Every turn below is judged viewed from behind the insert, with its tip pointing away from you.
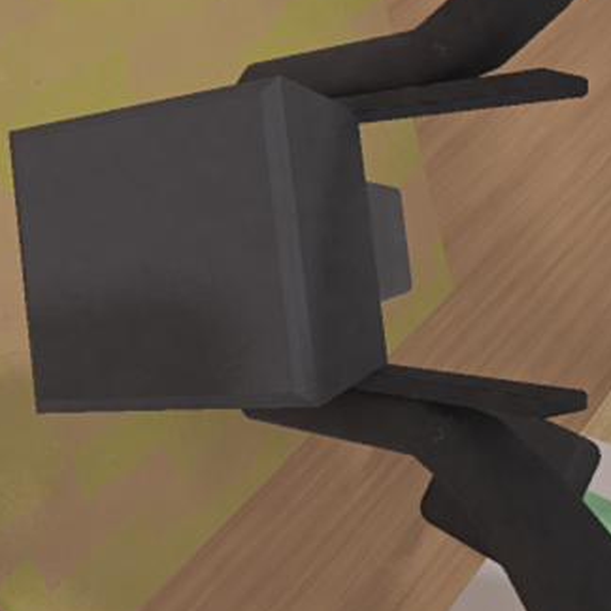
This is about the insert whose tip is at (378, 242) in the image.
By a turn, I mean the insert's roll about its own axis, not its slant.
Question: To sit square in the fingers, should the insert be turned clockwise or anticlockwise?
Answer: Clockwise
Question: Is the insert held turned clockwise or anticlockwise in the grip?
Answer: Anticlockwise
